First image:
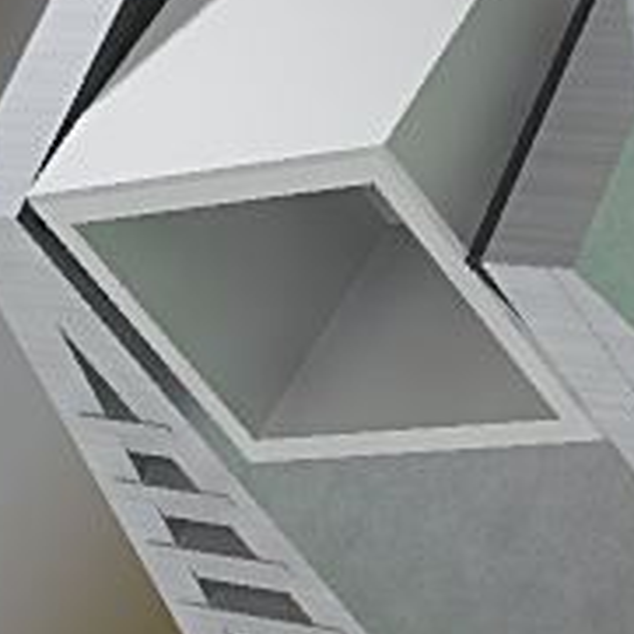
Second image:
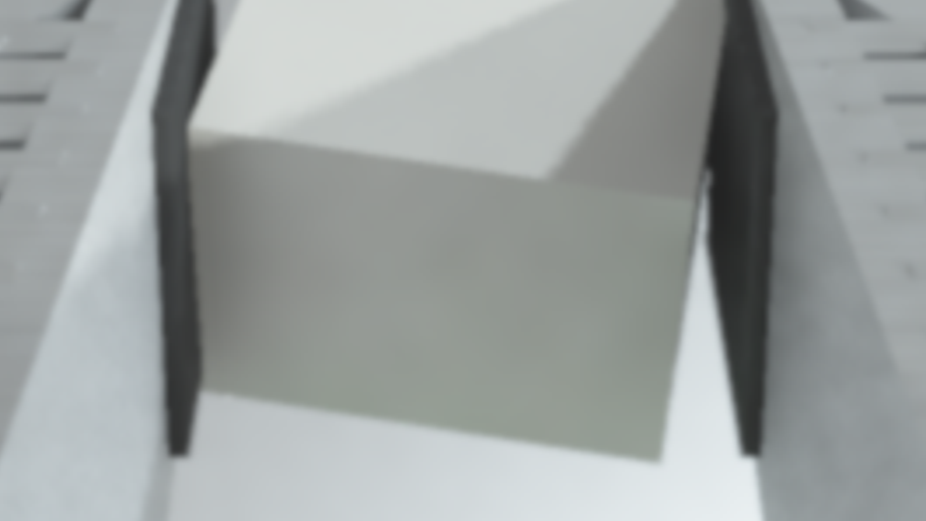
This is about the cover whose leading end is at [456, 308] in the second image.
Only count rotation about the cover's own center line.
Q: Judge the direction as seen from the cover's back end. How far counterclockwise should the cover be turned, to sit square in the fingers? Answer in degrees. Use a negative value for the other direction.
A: 10
